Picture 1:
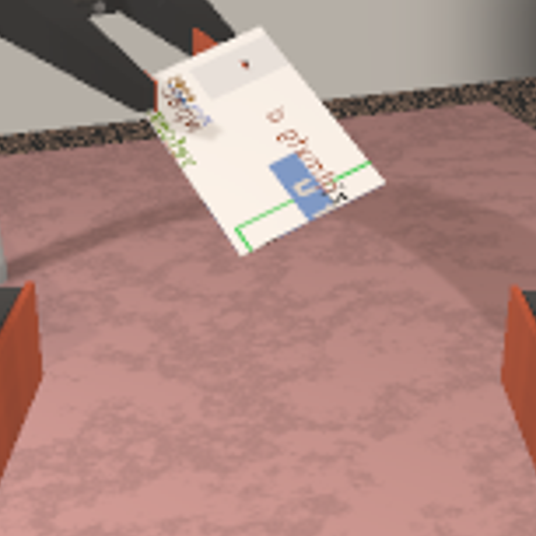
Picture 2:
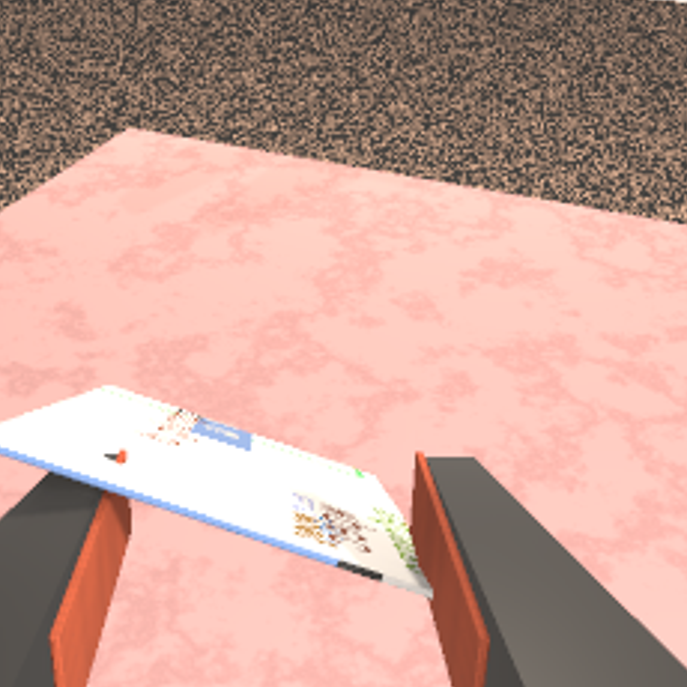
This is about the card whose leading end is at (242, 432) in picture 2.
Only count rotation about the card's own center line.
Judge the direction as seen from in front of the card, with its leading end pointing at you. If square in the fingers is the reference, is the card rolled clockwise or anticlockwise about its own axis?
anticlockwise
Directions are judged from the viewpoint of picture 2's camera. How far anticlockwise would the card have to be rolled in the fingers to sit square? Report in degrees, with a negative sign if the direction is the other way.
19
